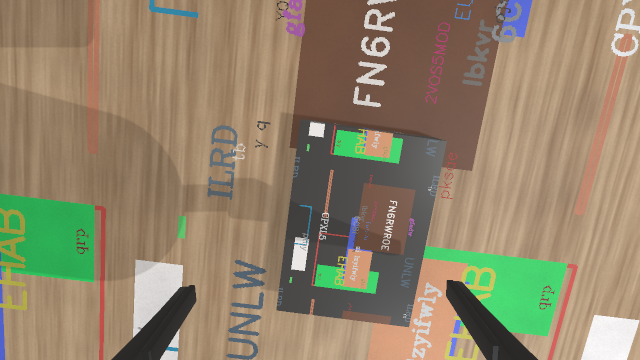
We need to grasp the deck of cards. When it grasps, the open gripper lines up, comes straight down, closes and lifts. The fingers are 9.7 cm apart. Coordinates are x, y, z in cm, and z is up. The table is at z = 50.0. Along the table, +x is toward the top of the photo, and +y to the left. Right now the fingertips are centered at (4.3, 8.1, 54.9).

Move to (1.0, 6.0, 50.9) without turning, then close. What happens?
It slips out as the fingers close.

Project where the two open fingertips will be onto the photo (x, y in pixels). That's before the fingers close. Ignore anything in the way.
(267, 314) and (458, 310)
